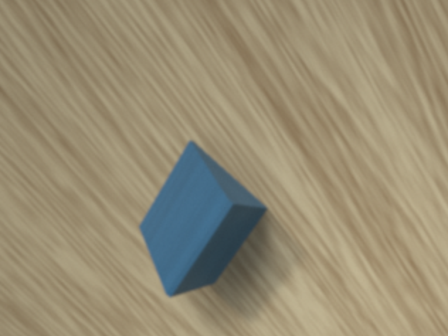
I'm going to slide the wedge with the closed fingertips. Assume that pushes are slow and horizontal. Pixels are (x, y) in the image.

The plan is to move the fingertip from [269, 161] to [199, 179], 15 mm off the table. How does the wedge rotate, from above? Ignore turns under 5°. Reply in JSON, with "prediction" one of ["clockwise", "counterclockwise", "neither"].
{"prediction": "counterclockwise"}
